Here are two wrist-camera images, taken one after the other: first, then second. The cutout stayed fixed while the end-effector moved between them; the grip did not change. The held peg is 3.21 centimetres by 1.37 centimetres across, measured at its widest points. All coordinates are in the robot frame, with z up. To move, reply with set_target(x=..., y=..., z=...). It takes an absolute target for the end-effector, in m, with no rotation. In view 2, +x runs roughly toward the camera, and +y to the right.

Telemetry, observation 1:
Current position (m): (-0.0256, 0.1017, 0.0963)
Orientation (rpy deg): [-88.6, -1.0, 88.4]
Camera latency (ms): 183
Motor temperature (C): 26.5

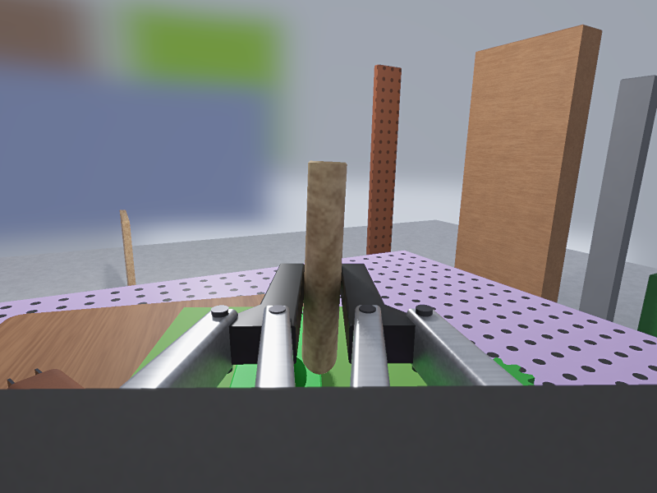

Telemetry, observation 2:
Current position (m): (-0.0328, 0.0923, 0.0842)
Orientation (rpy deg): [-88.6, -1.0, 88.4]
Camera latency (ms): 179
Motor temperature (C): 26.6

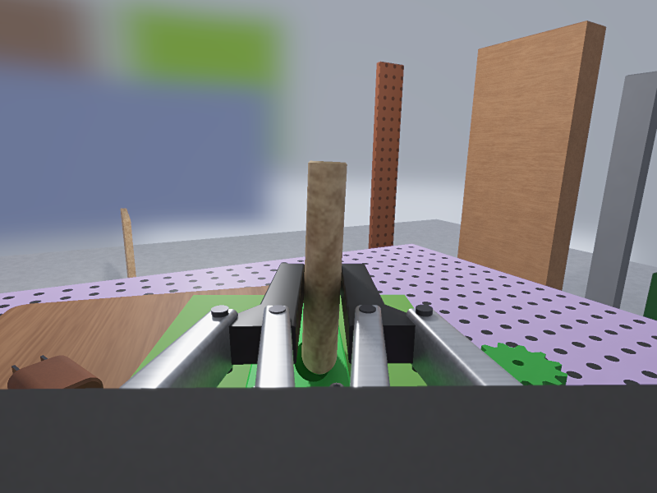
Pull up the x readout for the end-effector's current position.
-0.0328 m
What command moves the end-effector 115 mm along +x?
set_target(x=0.0822, y=0.0923, z=0.0842)
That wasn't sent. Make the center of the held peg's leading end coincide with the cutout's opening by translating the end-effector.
set_target(x=-0.0340, y=0.0897, z=0.0817)
